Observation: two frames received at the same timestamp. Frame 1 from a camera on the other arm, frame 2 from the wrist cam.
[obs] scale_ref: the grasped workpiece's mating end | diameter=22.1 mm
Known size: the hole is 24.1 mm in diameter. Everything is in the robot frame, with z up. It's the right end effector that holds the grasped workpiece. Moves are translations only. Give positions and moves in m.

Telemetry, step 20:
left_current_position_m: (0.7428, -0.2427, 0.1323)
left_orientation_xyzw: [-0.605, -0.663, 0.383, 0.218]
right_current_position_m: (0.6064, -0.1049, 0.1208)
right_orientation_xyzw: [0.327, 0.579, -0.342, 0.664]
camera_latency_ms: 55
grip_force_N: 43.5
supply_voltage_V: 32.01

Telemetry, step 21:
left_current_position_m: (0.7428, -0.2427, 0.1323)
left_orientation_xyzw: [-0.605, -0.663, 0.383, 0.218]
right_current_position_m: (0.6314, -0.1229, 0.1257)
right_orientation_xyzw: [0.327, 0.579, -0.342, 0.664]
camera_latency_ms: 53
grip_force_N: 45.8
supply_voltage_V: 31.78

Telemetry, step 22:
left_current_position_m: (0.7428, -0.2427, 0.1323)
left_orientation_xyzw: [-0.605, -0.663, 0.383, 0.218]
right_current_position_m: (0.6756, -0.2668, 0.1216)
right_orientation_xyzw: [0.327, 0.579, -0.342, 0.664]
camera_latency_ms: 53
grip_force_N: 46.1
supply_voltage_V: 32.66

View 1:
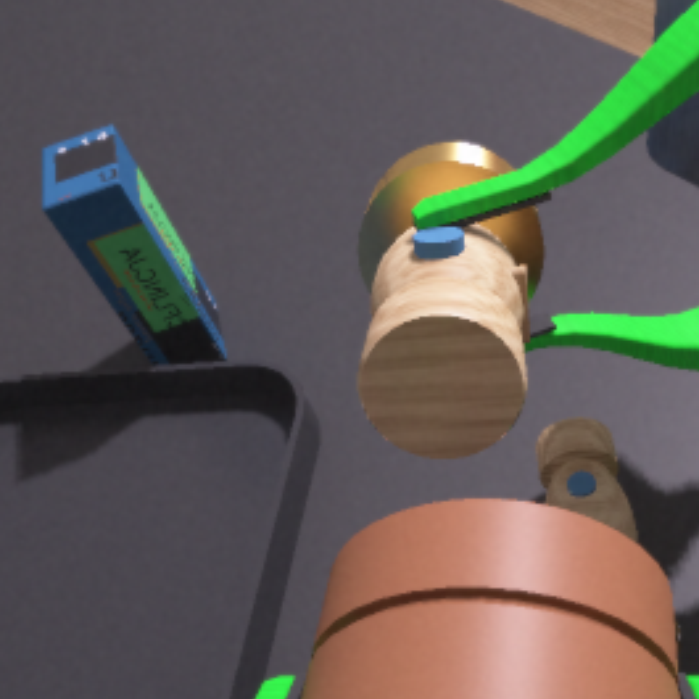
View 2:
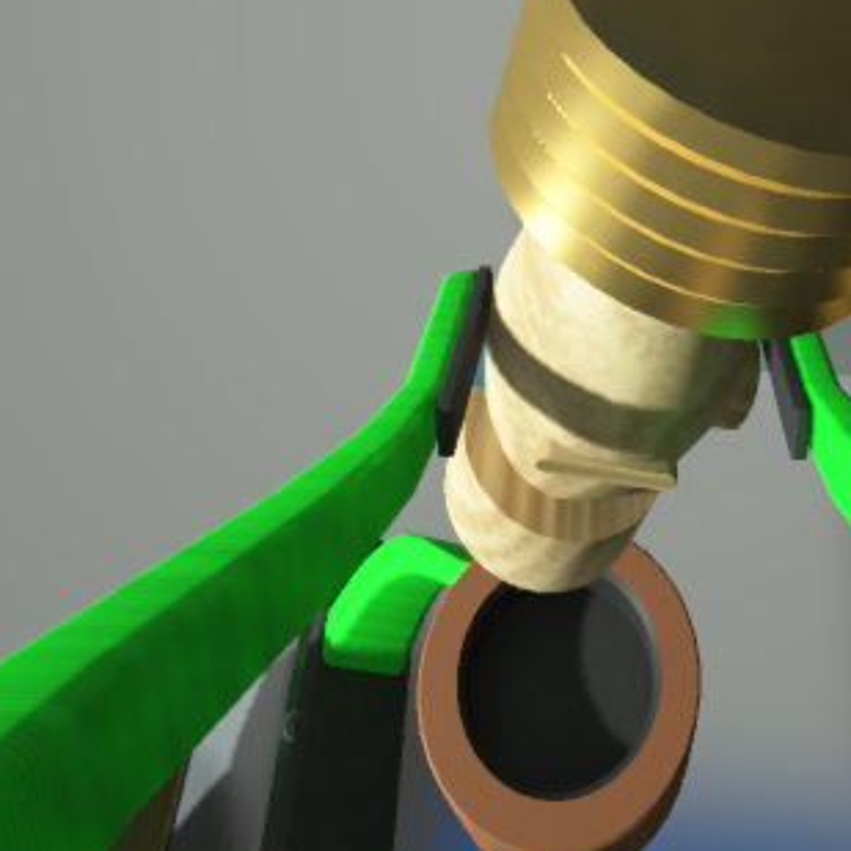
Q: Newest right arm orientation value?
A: [0.327, 0.579, -0.342, 0.664]

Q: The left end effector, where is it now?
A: (0.7428, -0.2427, 0.1323)
